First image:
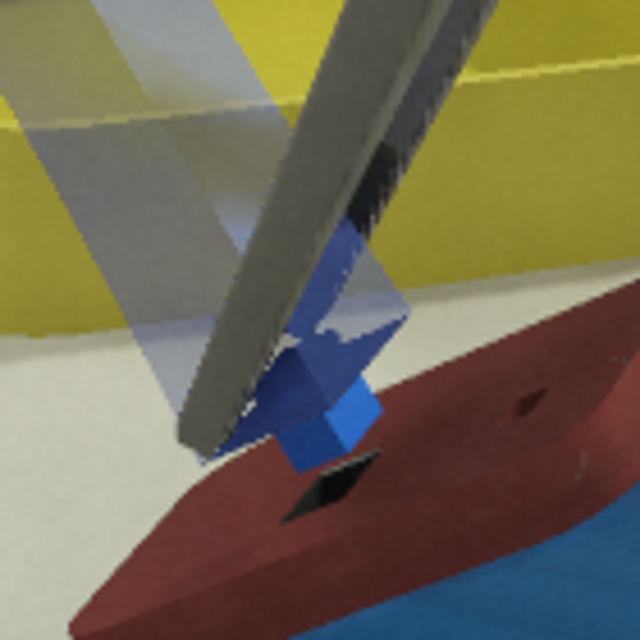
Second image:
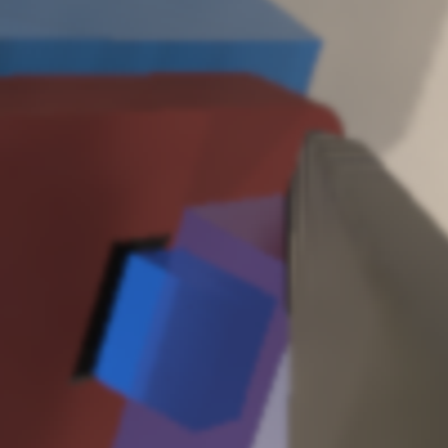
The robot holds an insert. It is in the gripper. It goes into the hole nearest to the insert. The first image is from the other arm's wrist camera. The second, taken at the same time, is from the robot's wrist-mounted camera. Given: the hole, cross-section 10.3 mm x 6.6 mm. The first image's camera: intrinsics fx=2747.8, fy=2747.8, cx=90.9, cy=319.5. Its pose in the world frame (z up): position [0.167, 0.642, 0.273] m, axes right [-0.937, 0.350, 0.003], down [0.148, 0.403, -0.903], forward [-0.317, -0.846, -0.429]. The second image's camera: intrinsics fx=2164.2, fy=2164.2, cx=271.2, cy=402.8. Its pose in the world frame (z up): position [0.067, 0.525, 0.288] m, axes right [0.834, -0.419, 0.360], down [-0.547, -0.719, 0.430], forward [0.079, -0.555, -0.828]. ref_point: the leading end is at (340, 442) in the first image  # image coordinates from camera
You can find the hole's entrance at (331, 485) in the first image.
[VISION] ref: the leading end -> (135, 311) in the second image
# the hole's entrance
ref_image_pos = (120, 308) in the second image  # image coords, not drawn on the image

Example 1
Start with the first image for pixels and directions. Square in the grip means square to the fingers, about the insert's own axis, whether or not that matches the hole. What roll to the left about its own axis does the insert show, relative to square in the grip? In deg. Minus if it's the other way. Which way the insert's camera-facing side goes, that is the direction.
3.6

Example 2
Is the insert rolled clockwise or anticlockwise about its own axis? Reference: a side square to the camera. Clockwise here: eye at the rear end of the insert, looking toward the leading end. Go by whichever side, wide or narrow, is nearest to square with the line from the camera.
clockwise

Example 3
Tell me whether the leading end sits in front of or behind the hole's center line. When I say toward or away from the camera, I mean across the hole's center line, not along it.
in front

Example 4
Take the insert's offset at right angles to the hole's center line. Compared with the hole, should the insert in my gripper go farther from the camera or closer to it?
It should go farther from the camera.

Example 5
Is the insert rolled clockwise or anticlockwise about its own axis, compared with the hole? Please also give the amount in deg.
anticlockwise, 1.0°

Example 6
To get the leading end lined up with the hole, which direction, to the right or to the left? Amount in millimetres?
left, 2.6 mm
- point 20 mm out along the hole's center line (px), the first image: (216, 291)
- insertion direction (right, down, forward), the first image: [0.51, 0.85, 0.14]
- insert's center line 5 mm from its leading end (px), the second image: (193, 342)
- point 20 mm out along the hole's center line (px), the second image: (355, 433)
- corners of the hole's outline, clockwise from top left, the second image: (113, 244), (168, 237), (127, 369), (72, 381)
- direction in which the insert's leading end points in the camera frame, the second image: [-0.79, -0.43, 0.43]
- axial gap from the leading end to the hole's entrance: 3.8 mm
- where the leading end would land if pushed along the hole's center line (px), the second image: (92, 288)
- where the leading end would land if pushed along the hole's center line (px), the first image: (362, 479)
